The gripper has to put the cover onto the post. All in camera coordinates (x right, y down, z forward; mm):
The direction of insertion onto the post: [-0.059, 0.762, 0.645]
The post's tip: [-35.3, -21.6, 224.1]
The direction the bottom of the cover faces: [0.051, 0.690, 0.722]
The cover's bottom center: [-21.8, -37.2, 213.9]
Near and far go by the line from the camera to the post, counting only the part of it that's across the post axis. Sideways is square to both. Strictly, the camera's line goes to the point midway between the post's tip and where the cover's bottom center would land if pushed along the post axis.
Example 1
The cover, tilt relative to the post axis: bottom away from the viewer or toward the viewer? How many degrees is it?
5° away

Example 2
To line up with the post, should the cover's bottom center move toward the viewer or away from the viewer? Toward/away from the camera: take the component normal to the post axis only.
Toward

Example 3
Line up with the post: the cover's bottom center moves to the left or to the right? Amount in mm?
12.6 mm left

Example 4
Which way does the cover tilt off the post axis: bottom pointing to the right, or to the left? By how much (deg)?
7° right
